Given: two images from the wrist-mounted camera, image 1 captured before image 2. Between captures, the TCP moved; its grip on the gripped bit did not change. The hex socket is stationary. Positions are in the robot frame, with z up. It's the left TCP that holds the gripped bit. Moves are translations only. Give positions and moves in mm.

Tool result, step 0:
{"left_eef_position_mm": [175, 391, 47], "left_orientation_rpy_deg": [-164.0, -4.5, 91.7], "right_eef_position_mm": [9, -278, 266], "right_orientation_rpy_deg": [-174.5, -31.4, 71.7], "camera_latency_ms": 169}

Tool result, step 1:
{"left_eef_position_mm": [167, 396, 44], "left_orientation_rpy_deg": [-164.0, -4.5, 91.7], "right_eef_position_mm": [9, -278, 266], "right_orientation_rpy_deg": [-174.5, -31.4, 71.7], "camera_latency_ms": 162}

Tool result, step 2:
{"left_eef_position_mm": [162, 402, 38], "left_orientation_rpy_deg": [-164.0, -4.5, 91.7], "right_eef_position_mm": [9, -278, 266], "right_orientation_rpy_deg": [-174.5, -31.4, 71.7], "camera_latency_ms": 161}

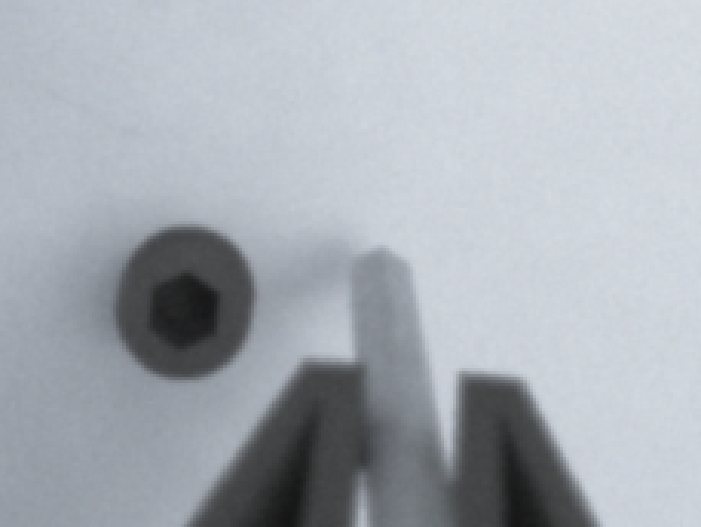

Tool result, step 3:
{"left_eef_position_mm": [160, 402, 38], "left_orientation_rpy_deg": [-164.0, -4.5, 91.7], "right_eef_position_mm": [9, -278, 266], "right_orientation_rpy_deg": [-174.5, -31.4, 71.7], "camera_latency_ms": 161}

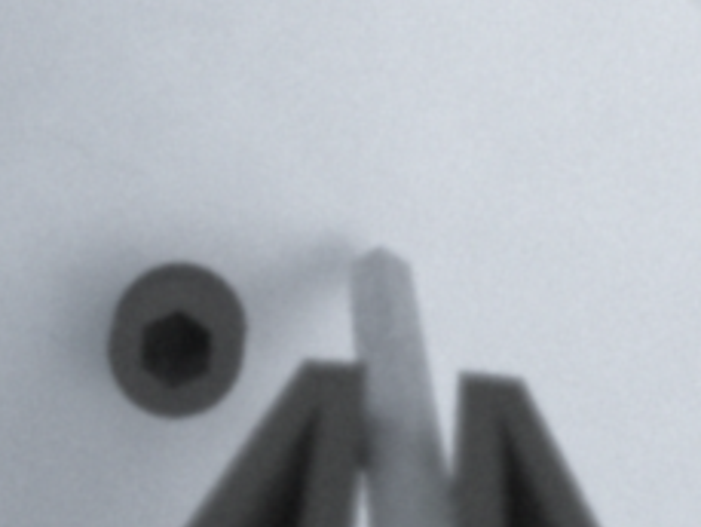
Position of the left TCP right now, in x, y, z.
[160, 402, 38]
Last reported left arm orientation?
[-164.0, -4.5, 91.7]
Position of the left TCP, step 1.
[167, 396, 44]
